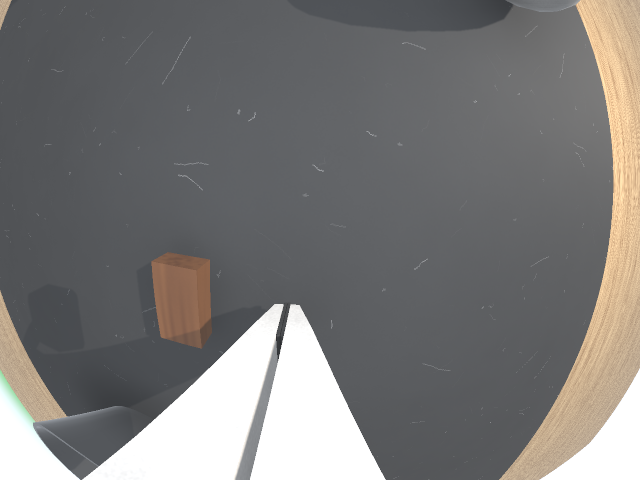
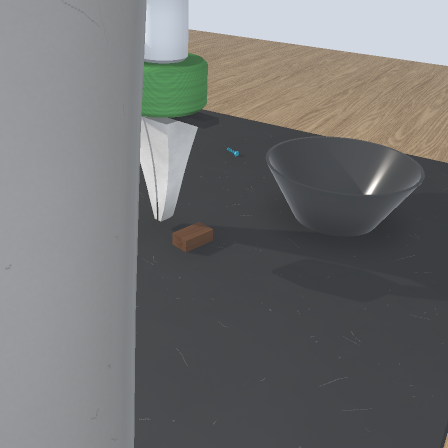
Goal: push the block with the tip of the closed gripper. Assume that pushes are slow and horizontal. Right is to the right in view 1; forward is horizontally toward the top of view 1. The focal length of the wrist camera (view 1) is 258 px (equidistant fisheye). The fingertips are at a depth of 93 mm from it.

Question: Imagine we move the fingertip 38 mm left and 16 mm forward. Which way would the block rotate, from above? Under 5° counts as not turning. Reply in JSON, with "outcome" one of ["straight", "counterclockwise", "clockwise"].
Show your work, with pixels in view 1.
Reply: The push goes from [288, 322] to [189, 280].
In view 1, it goes mostly left.
The center of mass is at [183, 300]. Projected to the push's height, it's at [180, 303].
The push's line passes above the center of mass.
Pushing left, above the center of mass, turns it counterclockwise.
Answer: {"outcome": "counterclockwise"}
